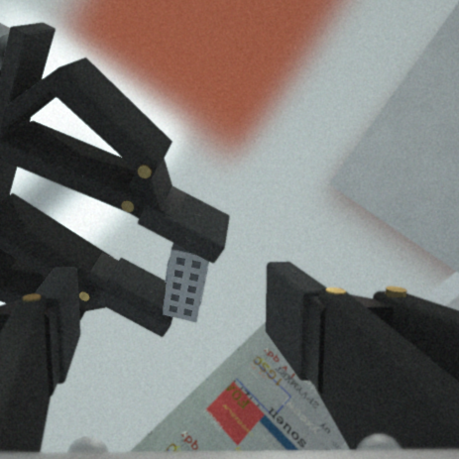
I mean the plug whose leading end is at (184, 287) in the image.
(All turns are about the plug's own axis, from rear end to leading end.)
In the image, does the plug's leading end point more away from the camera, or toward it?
toward

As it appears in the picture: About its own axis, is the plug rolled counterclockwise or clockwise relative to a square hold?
counterclockwise
